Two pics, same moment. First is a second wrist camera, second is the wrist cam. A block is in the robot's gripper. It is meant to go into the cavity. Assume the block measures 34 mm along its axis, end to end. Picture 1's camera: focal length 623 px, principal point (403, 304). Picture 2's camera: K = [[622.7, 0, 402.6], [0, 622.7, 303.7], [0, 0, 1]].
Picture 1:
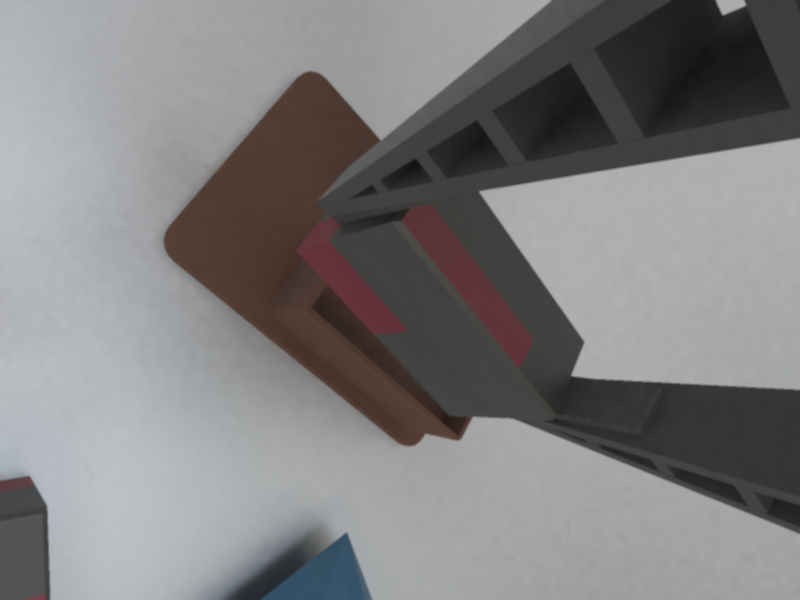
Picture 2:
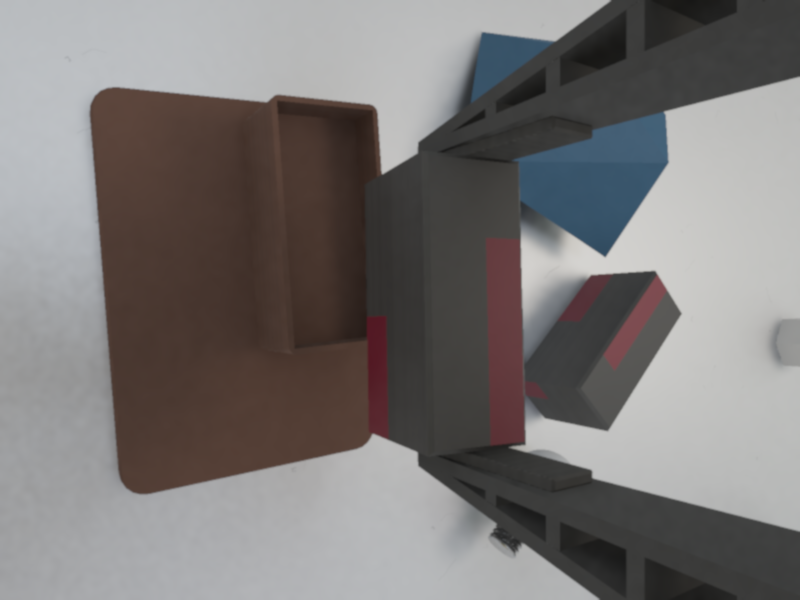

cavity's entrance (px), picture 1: (414, 337)
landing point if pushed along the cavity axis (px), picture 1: (348, 308)
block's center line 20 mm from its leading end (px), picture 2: (446, 304)
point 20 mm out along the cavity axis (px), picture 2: (369, 215)
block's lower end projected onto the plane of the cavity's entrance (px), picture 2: (364, 308)
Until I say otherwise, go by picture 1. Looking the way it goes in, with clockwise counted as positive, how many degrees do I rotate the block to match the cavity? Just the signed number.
-4
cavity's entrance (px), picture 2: (335, 225)
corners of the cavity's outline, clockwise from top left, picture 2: (276, 100), (372, 110), (388, 338), (294, 348)
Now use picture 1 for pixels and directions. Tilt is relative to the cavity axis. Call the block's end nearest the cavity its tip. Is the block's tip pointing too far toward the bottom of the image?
Yes
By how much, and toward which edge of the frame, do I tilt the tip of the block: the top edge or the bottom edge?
4° toward the top edge
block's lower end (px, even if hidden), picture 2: (408, 307)
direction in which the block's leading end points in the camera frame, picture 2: [-0.41, 0.04, 0.91]
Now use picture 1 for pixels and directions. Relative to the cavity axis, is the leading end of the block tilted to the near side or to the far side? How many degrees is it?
6 degrees to the near side
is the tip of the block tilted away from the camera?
no
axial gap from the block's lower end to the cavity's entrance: 24 mm
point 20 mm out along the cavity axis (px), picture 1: (458, 338)
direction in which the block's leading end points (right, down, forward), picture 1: [-0.67, 0.10, 0.74]
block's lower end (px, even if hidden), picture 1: (398, 305)
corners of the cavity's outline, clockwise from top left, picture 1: (365, 228), (497, 361), (458, 436), (311, 307)
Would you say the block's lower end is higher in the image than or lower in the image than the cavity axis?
higher
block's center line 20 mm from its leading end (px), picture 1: (458, 297)
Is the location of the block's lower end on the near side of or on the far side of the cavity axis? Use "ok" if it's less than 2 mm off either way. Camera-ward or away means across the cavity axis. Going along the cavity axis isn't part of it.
near side
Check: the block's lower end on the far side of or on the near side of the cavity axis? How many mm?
23 mm to the near side
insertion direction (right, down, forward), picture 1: [-0.59, 0.03, 0.80]
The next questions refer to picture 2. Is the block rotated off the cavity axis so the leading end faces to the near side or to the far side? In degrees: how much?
7 degrees to the far side
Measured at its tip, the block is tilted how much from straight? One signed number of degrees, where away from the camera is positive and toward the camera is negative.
+7°
